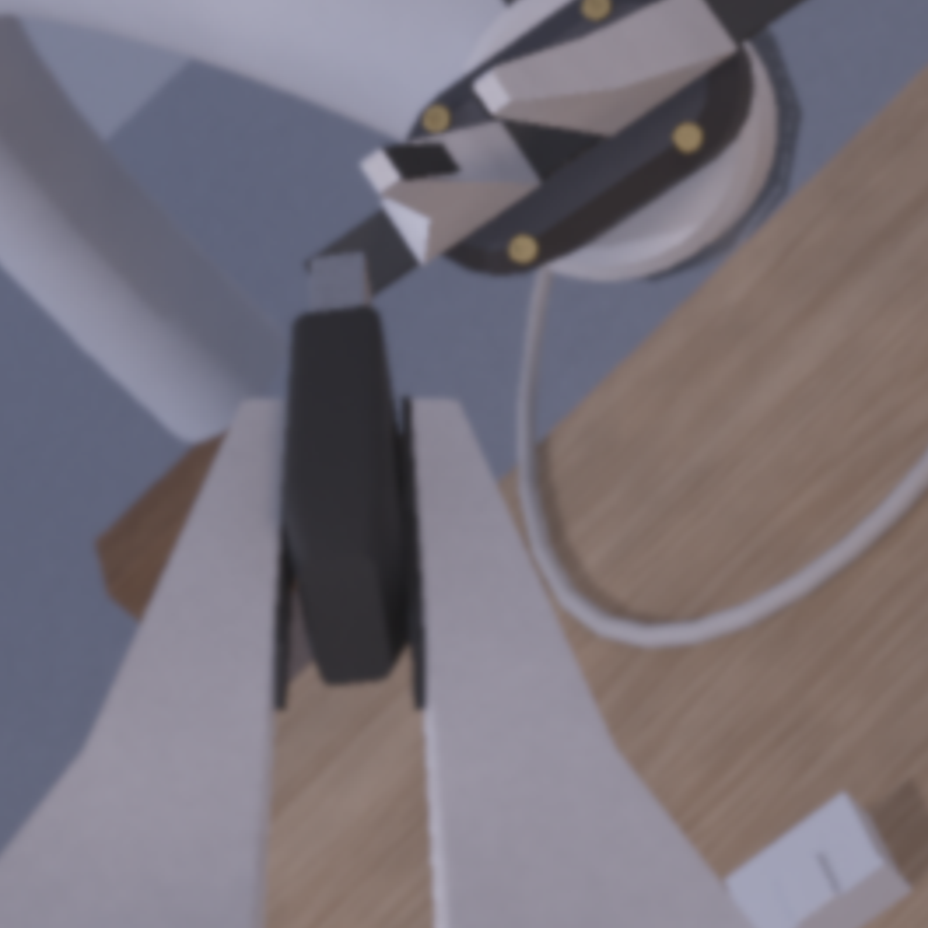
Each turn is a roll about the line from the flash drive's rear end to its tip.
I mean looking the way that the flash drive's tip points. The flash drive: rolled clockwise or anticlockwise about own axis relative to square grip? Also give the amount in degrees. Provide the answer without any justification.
8° anticlockwise
